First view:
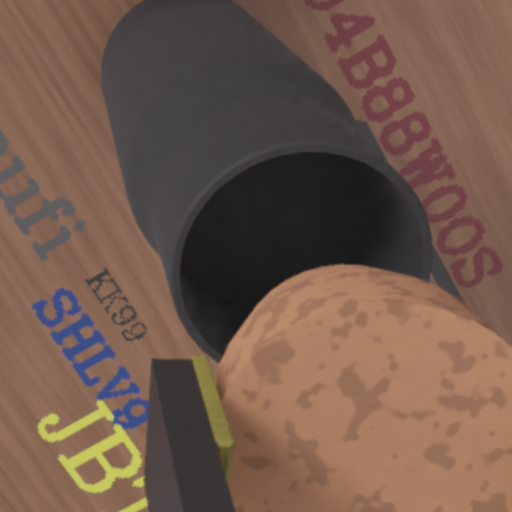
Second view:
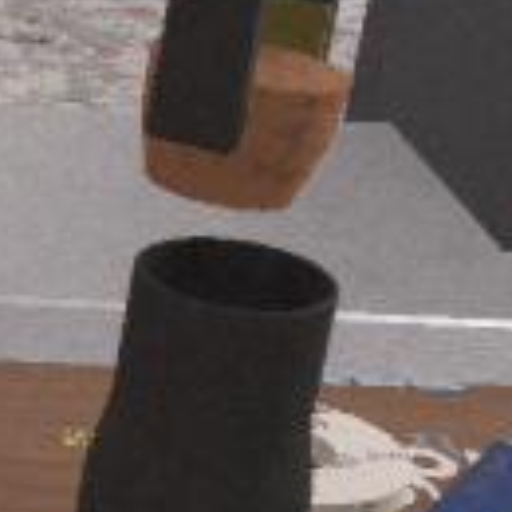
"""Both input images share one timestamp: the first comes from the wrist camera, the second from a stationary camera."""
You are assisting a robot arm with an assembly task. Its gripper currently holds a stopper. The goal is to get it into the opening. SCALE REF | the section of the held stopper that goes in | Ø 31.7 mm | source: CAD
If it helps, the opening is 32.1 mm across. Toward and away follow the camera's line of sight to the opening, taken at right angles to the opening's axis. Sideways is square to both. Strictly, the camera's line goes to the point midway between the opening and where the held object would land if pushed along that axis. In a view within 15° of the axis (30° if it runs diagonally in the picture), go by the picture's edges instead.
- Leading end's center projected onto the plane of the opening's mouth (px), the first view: [309, 306]
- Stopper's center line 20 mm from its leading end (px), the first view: [373, 445]

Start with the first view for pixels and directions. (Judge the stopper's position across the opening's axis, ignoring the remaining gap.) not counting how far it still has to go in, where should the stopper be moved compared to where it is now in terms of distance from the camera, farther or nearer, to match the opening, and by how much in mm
nearer, 6 mm

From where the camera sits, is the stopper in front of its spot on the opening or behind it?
behind
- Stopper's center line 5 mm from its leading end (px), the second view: [224, 160]
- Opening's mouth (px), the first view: [301, 268]
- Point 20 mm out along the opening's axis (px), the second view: [255, 168]

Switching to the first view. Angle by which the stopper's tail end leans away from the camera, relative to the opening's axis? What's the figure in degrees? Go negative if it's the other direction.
-6

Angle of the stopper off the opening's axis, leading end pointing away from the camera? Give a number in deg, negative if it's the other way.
6
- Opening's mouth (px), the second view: [235, 273]
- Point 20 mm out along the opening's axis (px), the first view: [342, 337]
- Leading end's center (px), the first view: [340, 362]

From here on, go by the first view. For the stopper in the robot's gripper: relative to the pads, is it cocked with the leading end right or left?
Right

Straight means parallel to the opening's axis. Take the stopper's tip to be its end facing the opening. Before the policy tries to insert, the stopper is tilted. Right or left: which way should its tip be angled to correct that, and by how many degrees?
Left, 4 degrees

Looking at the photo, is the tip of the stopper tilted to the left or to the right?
To the right.
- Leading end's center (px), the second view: [217, 187]
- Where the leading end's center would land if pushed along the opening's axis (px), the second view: [202, 268]

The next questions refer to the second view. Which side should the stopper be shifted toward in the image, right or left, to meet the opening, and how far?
Right, 6 mm

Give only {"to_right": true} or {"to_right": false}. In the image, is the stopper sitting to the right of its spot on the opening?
{"to_right": false}
